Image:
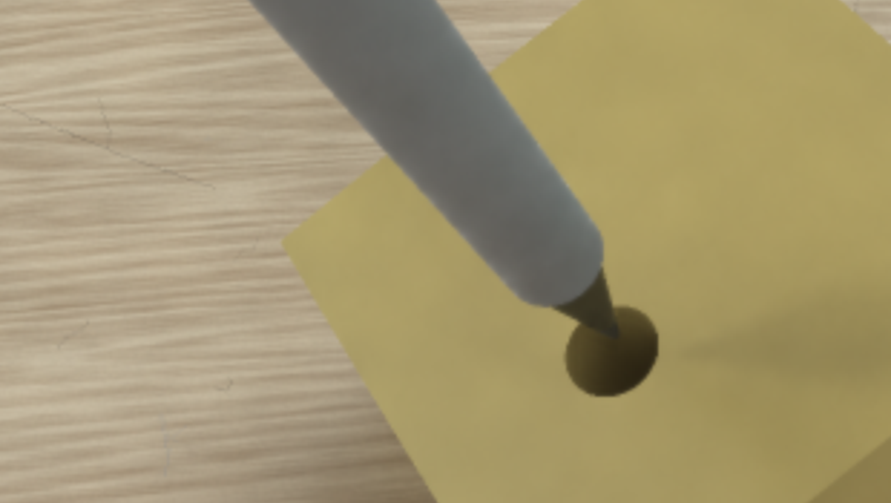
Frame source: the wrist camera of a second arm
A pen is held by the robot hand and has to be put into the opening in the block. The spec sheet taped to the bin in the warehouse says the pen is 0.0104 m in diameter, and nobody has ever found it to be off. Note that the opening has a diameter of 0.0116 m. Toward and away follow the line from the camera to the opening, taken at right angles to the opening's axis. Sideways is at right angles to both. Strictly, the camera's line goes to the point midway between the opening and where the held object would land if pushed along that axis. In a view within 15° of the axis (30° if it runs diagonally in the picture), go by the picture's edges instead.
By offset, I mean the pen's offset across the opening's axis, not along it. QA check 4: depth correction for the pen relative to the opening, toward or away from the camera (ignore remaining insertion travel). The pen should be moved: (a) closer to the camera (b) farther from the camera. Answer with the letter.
b

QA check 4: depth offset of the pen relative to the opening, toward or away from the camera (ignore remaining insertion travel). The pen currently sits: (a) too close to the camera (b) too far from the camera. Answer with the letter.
a

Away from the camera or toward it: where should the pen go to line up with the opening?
Away from it

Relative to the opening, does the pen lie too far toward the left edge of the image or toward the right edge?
It lies too far toward the right edge.

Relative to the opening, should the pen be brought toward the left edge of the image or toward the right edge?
It should be brought toward the left edge.

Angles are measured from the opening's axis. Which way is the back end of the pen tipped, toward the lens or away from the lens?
Toward the lens

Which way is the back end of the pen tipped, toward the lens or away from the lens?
Toward the lens
